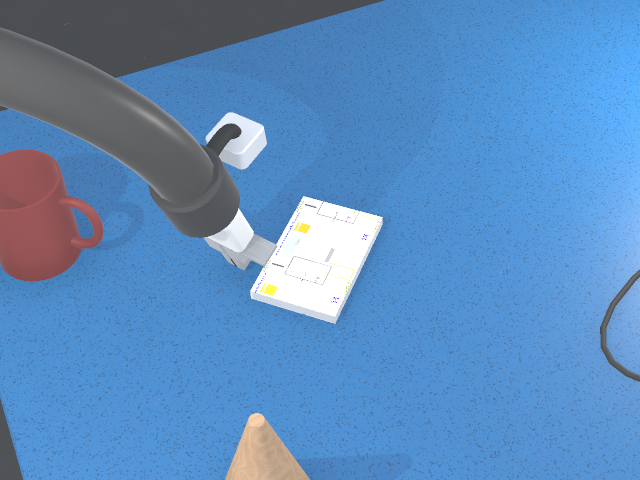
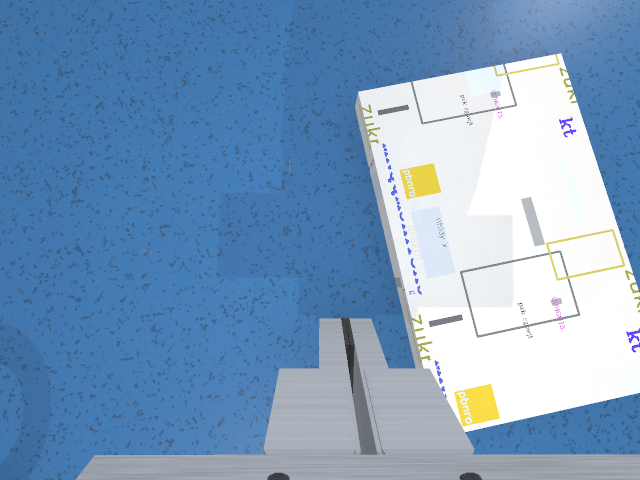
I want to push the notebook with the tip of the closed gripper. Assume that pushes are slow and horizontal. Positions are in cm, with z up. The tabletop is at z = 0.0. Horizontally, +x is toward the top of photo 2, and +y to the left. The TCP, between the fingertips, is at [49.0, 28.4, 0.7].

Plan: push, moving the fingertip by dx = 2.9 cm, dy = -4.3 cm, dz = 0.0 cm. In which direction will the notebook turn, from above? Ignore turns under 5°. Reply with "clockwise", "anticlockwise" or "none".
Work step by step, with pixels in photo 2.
The push goes from [344, 341] to [450, 267].
In photo 2, it goes mostly right.
The center of mass is at [496, 232].
The push's line passes through the center of mass.
Pushing right, through the center of mass, slides it with almost no turn.
Answer: none

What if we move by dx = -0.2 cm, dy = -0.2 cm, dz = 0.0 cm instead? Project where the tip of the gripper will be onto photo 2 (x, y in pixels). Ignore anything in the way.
[348, 346]

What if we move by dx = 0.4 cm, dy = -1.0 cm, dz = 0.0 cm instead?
[370, 332]
